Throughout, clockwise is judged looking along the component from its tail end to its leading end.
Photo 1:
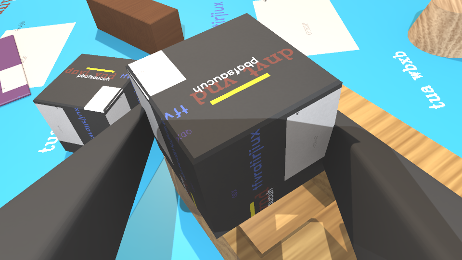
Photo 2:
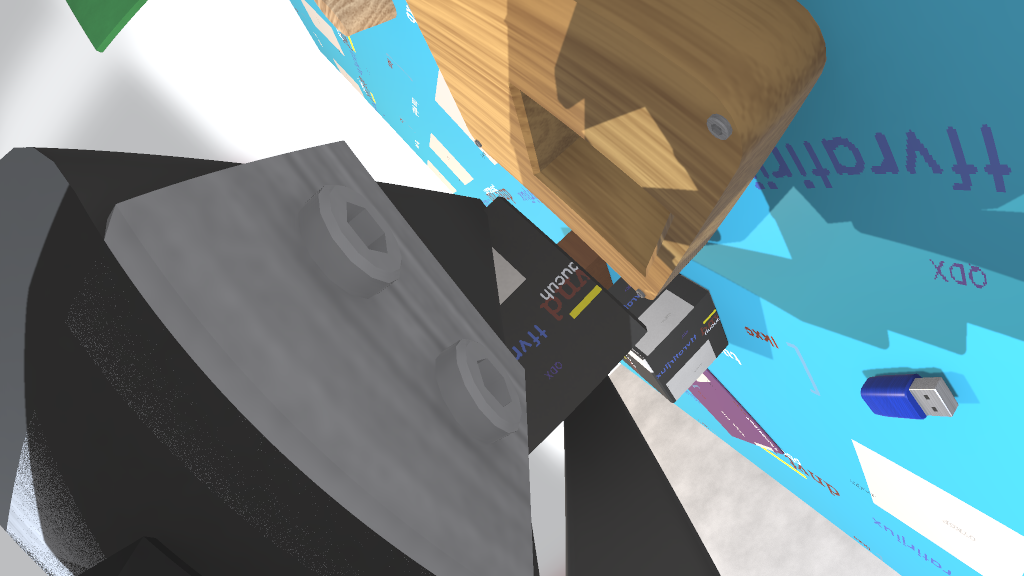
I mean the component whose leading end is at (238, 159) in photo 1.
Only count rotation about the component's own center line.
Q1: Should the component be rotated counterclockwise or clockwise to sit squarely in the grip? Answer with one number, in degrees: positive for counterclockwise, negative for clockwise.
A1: -31.8
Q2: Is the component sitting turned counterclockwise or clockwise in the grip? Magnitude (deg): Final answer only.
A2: counterclockwise, 31.8°
